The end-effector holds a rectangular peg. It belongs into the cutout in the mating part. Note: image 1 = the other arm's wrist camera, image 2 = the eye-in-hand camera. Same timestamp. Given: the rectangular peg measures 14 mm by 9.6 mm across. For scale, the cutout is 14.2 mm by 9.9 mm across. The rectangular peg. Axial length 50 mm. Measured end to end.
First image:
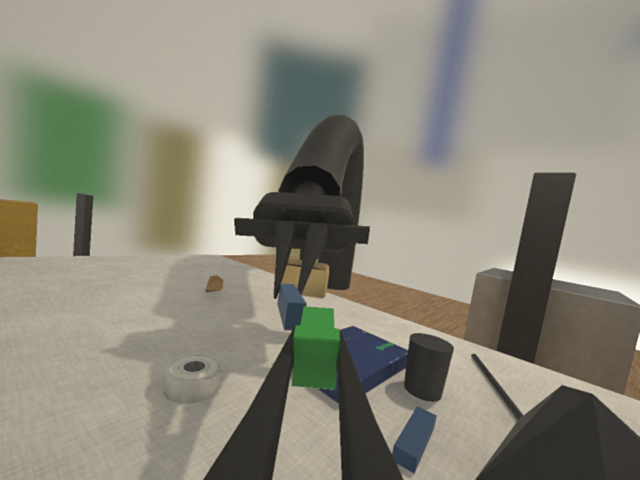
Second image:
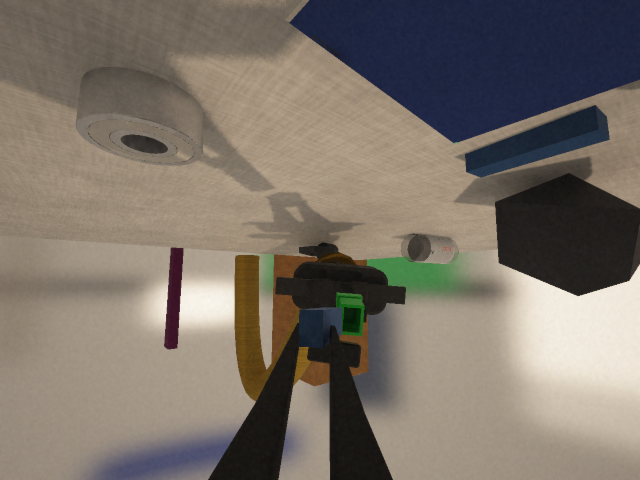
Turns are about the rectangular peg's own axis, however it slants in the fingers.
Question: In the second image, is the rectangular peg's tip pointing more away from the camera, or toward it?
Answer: away
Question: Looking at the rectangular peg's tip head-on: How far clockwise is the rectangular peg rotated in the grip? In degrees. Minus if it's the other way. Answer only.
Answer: 3.8
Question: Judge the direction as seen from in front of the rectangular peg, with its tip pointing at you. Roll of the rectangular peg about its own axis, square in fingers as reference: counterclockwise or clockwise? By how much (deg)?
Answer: 3.8° clockwise
